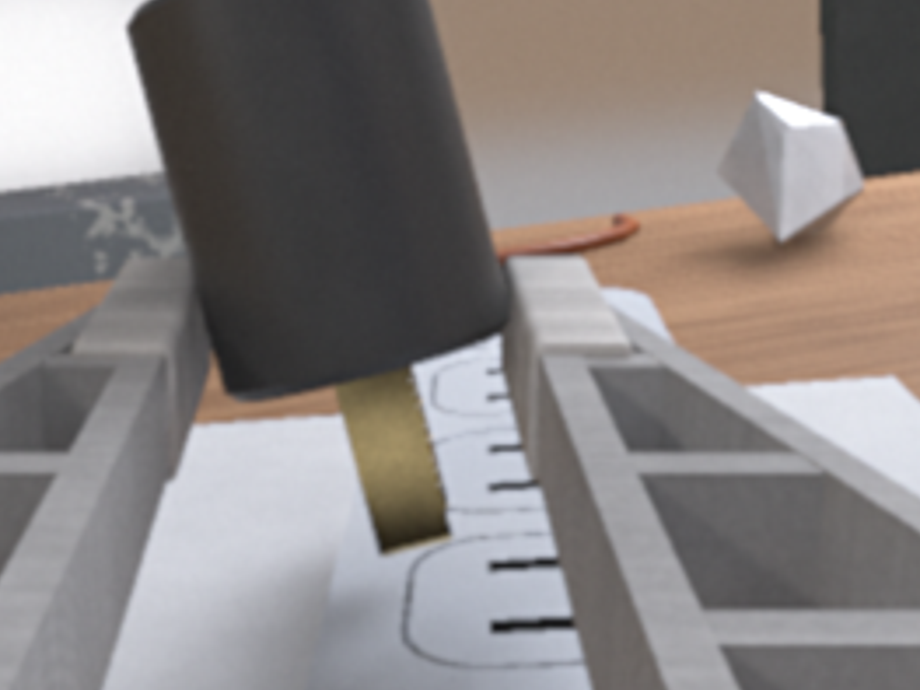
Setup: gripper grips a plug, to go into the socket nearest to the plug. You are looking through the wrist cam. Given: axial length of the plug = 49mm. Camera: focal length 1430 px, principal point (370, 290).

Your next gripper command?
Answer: Swing the plug's top 9.9° to the right and 8.5° toward the viewer, pivoting on its lower end. Twist it 4.2° clockwise, as seen from its top. Shift the plug 9.5 mm to the right and 1.1 mm toward the viewer. Then guide it straight in.
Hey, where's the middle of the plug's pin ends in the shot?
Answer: (416, 530)
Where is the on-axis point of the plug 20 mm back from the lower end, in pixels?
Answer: (357, 308)
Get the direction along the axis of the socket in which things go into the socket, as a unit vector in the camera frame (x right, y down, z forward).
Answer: [0.09, 0.98, 0.20]
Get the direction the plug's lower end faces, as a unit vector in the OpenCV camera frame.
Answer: [0.26, 0.97, 0.04]
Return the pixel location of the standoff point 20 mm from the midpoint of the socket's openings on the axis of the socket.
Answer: (515, 370)
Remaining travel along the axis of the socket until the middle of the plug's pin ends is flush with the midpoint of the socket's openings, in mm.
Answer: 6.0 mm
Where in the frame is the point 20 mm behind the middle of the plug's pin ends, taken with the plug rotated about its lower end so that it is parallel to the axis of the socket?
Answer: (395, 306)
